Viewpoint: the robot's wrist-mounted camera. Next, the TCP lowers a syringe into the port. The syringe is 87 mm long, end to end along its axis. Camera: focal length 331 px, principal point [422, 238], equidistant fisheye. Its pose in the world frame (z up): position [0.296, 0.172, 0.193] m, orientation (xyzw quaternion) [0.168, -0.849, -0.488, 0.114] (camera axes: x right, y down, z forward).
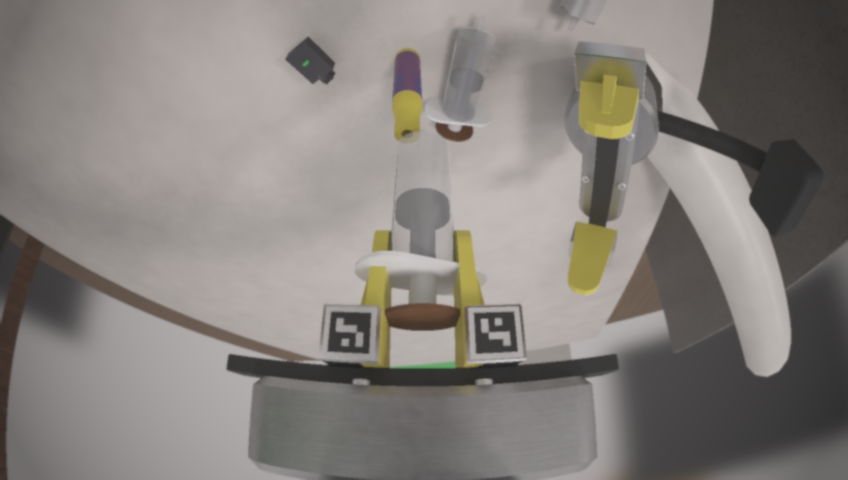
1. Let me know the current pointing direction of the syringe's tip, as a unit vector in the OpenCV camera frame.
[0.00, -0.87, 0.50]
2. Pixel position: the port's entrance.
[407, 134]
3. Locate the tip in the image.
[422, 131]
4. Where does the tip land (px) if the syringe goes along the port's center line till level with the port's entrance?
[422, 128]
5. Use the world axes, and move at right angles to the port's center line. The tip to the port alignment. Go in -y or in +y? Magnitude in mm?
+y, 6 mm
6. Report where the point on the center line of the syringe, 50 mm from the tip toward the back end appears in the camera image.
[422, 222]
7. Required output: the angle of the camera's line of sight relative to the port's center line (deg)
42.1°
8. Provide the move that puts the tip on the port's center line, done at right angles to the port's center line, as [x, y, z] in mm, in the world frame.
[5.3, 6.1, 0.0]
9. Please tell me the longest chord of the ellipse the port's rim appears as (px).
12 px
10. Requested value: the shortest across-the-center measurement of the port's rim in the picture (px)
9 px
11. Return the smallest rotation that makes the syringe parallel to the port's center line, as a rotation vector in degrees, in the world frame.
[1, -2, 0]
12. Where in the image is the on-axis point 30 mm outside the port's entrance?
[407, 182]
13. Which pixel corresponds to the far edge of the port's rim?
[407, 138]
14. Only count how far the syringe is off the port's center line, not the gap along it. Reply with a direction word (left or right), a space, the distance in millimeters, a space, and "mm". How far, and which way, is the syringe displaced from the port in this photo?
right 7 mm
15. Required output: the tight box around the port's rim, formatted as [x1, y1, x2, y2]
[401, 129, 413, 138]
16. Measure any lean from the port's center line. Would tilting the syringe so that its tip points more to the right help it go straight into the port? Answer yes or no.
no
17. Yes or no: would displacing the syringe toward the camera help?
No
